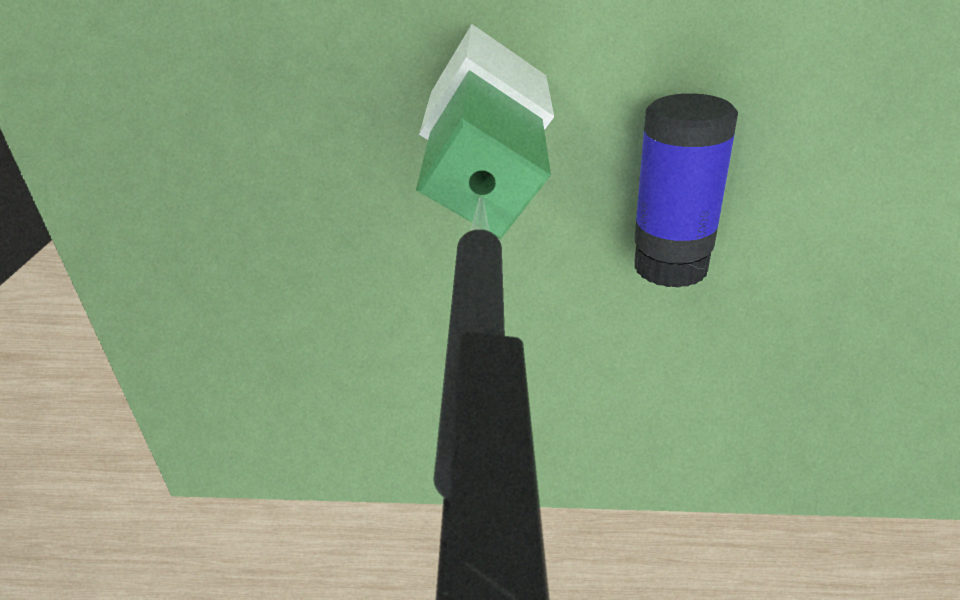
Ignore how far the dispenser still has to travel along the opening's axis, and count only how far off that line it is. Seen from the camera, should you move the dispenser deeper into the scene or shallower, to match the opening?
Shallower
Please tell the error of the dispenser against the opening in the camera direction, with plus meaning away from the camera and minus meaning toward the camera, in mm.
+4.5 mm
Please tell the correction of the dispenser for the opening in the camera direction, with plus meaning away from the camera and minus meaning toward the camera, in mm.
-4.5 mm
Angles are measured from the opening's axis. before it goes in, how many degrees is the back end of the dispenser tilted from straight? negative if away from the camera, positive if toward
+5°
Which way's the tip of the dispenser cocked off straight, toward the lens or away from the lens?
Away
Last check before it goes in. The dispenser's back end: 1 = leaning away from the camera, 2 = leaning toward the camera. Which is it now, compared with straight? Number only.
2
